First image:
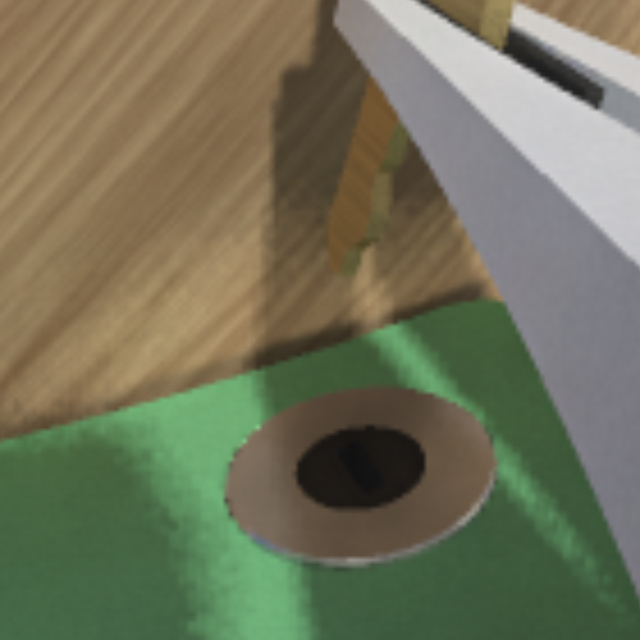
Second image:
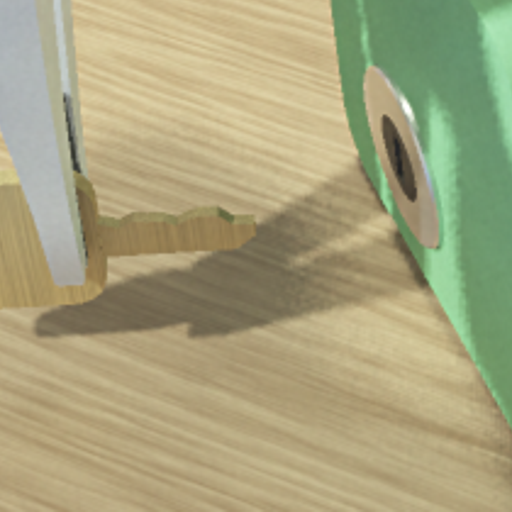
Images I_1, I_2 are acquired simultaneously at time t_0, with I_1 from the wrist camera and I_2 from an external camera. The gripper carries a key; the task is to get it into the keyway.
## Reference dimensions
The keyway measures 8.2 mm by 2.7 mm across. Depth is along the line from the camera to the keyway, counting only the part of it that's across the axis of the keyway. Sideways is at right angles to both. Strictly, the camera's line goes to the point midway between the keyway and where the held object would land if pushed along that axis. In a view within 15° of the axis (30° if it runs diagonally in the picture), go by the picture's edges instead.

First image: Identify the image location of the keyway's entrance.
(360, 467)
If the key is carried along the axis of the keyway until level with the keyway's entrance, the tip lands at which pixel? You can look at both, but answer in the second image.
(401, 173)
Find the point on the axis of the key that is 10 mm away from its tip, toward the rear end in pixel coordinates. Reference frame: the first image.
(371, 177)
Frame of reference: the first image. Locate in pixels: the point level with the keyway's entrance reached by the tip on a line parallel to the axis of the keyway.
(348, 451)
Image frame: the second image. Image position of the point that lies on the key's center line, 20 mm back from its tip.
(117, 233)
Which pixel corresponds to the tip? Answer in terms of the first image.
(342, 271)
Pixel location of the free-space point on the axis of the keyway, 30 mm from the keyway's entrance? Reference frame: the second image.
(206, 225)
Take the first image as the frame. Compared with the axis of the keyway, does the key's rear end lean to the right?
yes
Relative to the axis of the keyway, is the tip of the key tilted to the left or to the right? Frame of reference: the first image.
left
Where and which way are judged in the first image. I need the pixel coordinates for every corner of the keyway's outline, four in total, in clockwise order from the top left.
(334, 449), (358, 441), (388, 485), (363, 494)
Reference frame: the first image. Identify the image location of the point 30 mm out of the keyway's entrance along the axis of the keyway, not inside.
(352, 221)
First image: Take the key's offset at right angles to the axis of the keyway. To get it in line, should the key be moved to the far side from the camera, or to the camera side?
To the camera side, 3 mm.
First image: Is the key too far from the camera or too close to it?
Too far from the camera, by 3 mm.
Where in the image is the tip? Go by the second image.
(254, 224)
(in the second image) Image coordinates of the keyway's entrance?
(399, 158)
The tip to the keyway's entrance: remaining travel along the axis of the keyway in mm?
23 mm
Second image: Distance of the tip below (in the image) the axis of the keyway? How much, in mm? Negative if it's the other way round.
2
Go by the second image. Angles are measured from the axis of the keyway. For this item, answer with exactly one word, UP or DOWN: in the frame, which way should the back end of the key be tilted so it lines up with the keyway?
DOWN
